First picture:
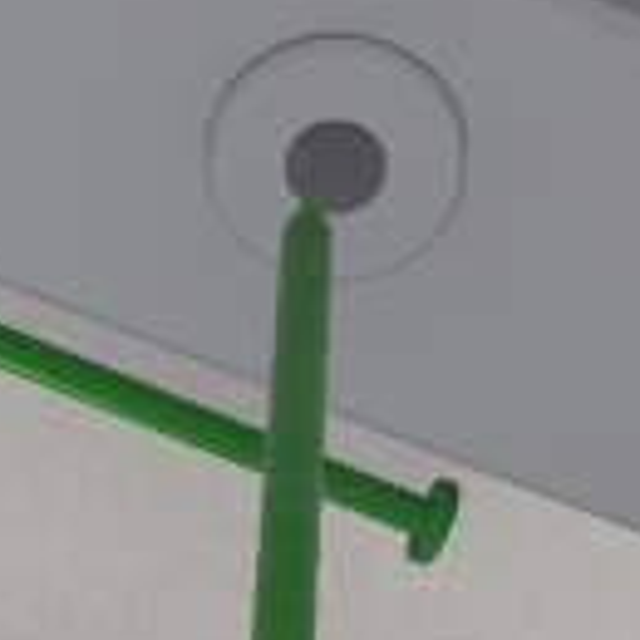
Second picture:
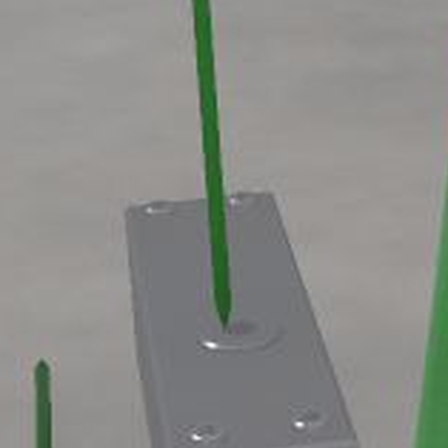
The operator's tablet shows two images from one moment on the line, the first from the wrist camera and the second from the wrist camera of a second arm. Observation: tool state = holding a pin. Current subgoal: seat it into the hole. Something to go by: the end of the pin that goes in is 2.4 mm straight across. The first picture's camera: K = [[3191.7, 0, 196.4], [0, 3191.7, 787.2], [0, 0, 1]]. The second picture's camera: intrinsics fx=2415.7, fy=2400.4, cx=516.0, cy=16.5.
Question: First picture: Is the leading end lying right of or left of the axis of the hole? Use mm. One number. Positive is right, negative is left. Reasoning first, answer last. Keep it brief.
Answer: Leading end at (309, 202), hole at (335, 167)
Gap along the axis ≈ 0.2 mm
Pushed straight in, it lands at (309, 200)
Its miss has a component of 24.4 px left
Scale that way ≈ 21.59 px/mm
Offset = 24.4 / 21.59 = 1.1 mm
=> -1.1

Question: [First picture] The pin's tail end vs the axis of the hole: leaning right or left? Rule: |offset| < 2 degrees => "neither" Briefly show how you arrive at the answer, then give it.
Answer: Leading end at (309, 202)
30 mm back along its center line: (288, 544)
If it were straight, that would be at (288, 544)
The difference has a component of 0.0 px left
At about 25.71 px/mm, that's 0.0 / 25.71 = 0.0 mm
Its tail end leans asin(0.0 / 30) = 0° that way
=> neither

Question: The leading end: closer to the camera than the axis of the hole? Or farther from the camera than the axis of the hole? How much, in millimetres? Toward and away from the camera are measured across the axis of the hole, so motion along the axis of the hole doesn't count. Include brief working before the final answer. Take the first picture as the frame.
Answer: The first picture: leading end at (309, 202), hole at (335, 167)
The second picture: leading end at (224, 328), hole at (239, 328)
Let g be the gap along the axis, d the offset away from the first picture's camera, and s the offset to the right in the first picture
s ≈ -1.1 mm
In the first picture it looks 1.6 mm out along the axis: 0.43 g + 0.9 d + 0.01 s = 1.6
In the second picture it looks 0.2 mm out along the axis: 0.91 g - 0.17 d - 0.37 s = 0.2
Solving: g = 0.1 mm, d = 1.7 mm
=> 1.7 mm farther

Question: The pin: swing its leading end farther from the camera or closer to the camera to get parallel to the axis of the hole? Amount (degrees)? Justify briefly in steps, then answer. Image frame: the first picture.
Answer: If it were straight, the pin would be seen about 26° from end-on
It's seen about 26° from end-on
Its tail end leans 26 - 26 = 0°
=> 0 degrees
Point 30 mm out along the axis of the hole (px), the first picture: (320, 504)
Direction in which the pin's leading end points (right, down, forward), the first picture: [0.05, -0.59, 0.80]
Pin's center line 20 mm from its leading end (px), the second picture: (215, 197)
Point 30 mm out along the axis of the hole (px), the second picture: (225, 131)
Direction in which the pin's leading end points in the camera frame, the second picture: [0.03, 0.96, 0.29]
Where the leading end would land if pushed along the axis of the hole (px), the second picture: (225, 329)
